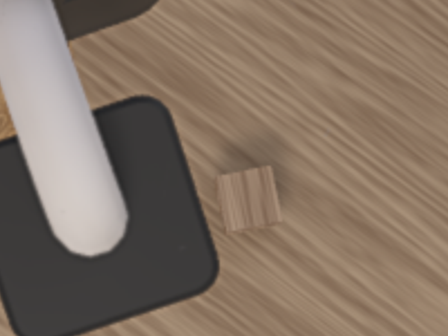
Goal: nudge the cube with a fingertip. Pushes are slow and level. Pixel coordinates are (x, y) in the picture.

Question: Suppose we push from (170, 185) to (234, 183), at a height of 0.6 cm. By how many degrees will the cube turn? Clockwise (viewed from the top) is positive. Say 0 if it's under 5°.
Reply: 30
